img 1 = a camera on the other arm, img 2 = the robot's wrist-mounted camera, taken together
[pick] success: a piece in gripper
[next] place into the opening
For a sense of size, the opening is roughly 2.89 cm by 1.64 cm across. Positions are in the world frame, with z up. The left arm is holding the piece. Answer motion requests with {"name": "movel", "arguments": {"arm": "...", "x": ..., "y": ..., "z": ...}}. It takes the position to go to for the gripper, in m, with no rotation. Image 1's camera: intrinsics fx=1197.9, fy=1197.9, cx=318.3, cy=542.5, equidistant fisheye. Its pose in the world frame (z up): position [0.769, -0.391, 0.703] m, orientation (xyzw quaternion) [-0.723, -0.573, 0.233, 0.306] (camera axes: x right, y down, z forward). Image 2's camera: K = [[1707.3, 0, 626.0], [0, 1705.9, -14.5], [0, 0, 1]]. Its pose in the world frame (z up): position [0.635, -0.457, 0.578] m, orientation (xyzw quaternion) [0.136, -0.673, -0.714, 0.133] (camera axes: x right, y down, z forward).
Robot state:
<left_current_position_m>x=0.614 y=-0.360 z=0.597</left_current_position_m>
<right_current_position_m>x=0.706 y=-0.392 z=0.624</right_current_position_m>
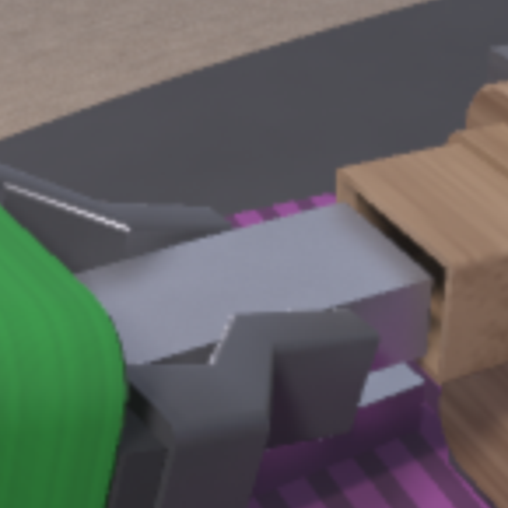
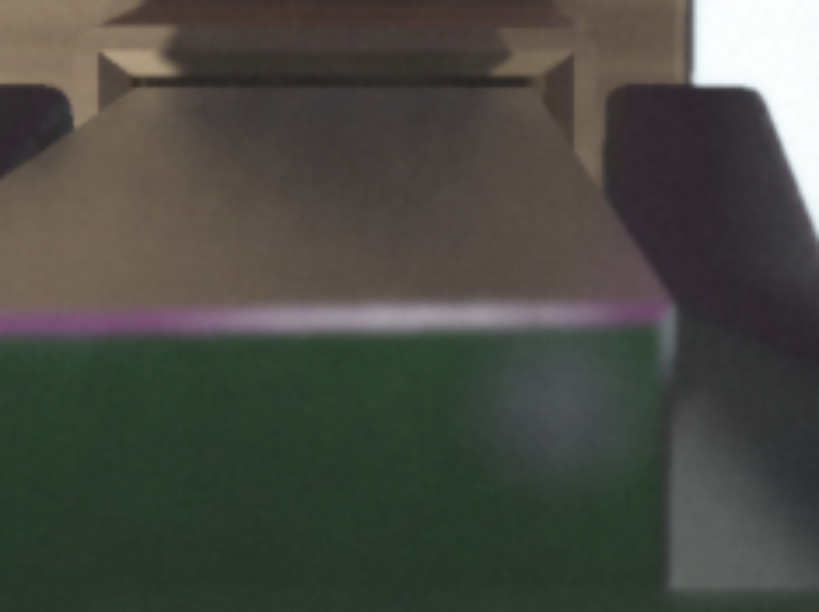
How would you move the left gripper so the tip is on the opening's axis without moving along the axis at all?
{"name": "movel", "arguments": {"arm": "left", "x": 0.614, "y": -0.360, "z": 0.597}}
